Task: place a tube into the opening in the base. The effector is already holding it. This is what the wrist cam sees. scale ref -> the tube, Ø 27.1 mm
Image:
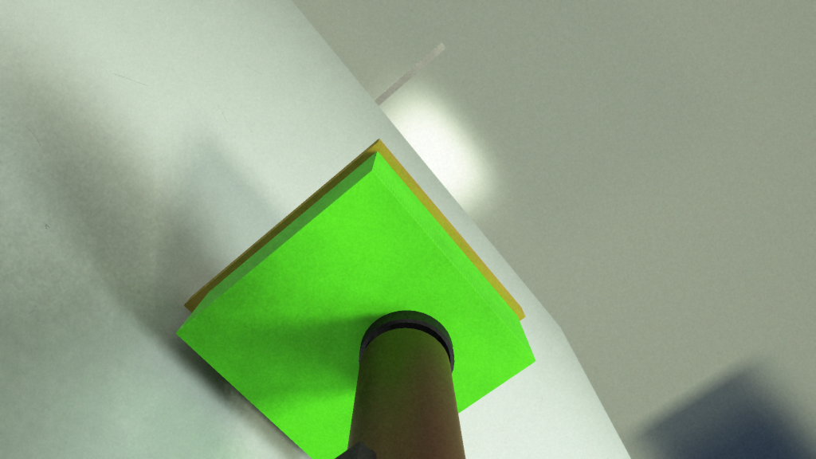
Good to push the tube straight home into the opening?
Not yet. Tilt the tube's back end 3° farther from the camera, pivoting on its leading end. Move the tube 1 mm right and 2 mm farther from the camera. Then push it straight in.
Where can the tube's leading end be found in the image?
(404, 369)
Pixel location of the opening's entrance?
(406, 361)
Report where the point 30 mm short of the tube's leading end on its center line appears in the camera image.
(405, 432)
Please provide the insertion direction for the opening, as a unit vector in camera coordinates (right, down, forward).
[0.00, -0.33, 0.94]
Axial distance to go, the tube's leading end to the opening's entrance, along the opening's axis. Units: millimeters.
7 mm
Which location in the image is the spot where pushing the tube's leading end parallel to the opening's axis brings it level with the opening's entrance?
(404, 356)
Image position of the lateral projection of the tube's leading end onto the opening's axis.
(406, 375)
